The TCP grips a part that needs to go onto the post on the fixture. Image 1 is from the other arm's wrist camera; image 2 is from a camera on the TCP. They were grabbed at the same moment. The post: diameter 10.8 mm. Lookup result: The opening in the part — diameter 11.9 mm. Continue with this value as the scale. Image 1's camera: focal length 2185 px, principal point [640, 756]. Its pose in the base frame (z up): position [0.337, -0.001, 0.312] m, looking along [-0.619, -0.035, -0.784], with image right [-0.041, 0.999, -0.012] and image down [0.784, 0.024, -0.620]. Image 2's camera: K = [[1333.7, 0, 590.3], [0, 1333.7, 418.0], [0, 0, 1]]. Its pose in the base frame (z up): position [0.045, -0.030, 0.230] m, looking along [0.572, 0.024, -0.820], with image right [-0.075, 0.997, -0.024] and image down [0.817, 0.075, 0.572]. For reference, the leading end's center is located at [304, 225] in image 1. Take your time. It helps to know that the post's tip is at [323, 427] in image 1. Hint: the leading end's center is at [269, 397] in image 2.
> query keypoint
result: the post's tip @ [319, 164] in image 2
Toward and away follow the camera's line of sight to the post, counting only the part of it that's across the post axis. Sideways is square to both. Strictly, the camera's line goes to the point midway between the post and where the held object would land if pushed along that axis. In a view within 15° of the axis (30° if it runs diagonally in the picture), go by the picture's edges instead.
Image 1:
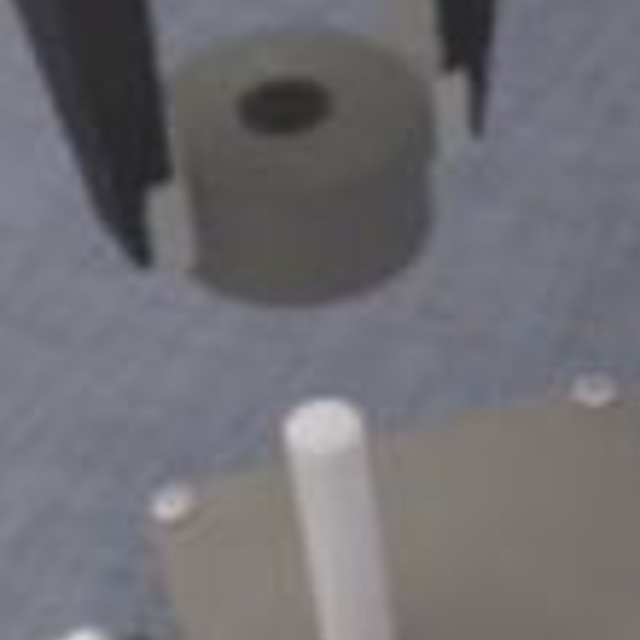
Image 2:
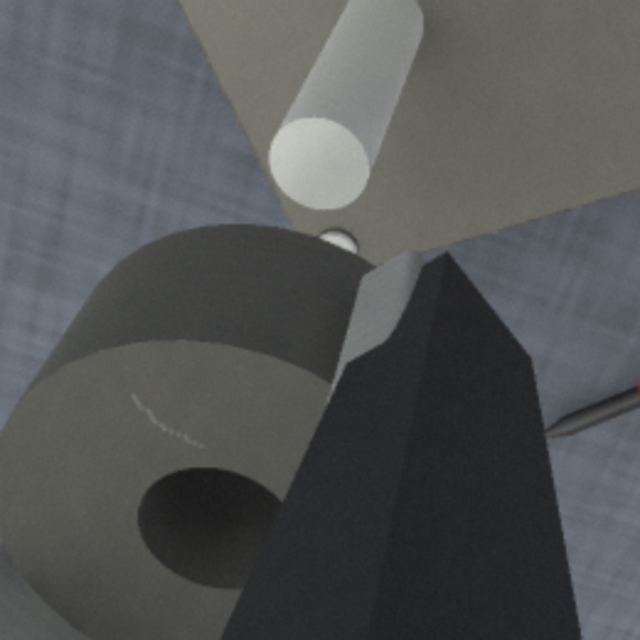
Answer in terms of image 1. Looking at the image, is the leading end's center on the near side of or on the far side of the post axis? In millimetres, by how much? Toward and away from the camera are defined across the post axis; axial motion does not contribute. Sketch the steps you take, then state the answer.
Image 1: leading end at [304, 225], post at [323, 427]
Image 2: leading end at [269, 397], post at [319, 164]
Let g be the gap along the axis, d the offset away from image 1's camera, and s the offset to the right in image 1
s ≈ 2.0 mm
In image 1 it looks 25.7 mm out along the axis: 0.74 g + 0.67 d = 25.7
In image 2 it looks 19.9 mm out along the axis: 0.46 g - 0.7 d - 0.55 s = 19.9
Solving: g = 38.8 mm, d = -4.5 mm
Final answer: 4.5 mm to the near side

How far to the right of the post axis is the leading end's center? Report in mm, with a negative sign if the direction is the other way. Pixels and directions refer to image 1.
+2.0

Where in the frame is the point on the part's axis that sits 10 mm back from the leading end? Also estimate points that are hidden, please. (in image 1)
[293, 159]

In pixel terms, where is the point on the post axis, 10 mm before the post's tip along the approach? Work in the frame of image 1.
[314, 374]

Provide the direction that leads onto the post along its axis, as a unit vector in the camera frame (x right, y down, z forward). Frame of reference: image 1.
[0.01, 0.62, 0.78]

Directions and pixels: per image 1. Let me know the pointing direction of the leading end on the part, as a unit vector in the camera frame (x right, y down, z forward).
[0.01, 0.62, 0.78]

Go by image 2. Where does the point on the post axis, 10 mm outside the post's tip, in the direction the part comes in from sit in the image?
[300, 205]

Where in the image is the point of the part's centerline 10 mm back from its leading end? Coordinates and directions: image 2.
[242, 467]

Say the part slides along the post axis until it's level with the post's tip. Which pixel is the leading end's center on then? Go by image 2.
[347, 200]

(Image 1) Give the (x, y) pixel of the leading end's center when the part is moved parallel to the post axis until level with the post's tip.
[340, 446]
